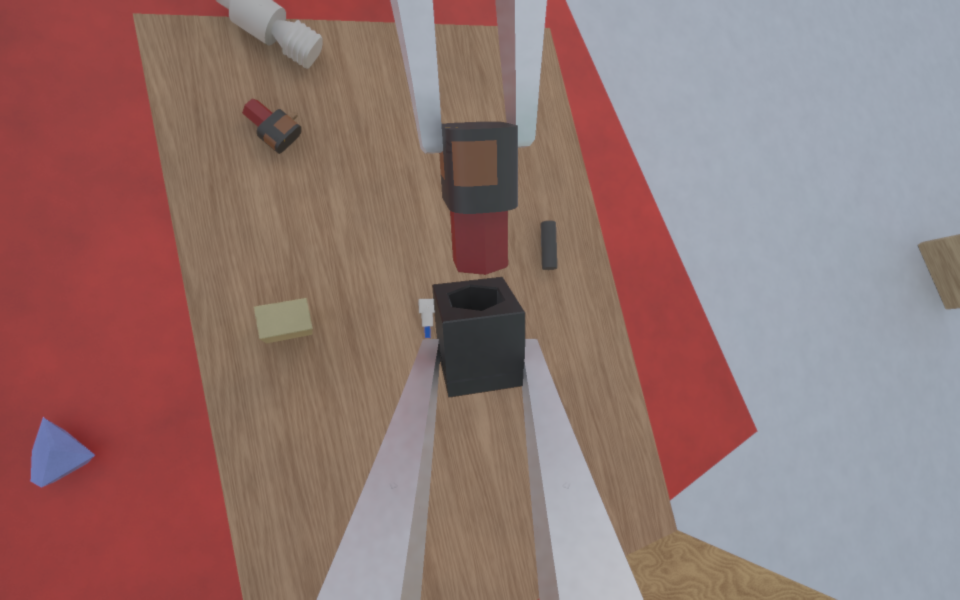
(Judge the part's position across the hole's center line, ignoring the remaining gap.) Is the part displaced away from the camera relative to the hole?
Yes
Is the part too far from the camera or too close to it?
Too far from the camera, by 1 mm.
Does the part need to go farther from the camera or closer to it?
Closer to the camera, by 1 mm.
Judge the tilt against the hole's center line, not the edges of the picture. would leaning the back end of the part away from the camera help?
no
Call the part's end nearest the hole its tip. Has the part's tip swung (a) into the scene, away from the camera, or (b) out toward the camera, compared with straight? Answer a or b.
b
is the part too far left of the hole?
no
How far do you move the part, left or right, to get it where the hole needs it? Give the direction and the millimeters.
2 mm left
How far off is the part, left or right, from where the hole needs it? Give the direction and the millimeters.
2 mm right
